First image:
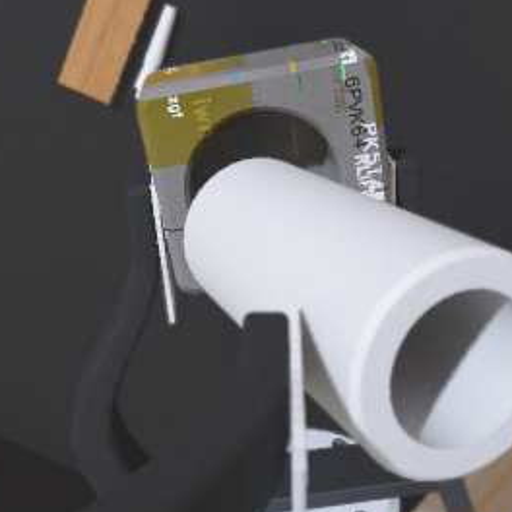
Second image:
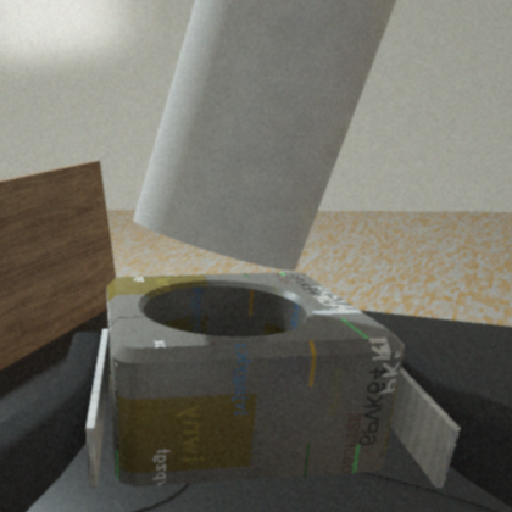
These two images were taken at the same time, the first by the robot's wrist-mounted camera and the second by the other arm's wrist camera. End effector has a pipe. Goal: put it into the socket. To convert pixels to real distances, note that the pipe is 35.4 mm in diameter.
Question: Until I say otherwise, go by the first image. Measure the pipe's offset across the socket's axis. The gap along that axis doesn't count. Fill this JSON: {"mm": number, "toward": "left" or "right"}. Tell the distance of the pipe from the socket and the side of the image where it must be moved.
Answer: {"mm": 5, "toward": "right"}
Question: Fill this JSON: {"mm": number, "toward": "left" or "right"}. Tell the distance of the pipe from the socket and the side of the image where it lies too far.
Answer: {"mm": 5, "toward": "left"}
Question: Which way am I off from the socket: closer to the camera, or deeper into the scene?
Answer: Deeper into the scene.
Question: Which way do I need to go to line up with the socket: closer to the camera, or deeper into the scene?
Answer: Closer to the camera.
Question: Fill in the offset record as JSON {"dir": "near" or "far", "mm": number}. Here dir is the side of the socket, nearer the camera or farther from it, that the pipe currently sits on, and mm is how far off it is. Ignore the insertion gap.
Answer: {"dir": "far", "mm": 5}
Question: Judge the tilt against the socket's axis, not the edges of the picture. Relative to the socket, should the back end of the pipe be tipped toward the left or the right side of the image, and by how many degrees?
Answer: Toward the left side, 16.9 degrees
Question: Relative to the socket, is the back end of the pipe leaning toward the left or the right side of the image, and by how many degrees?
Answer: Toward the right side, 16.9 degrees
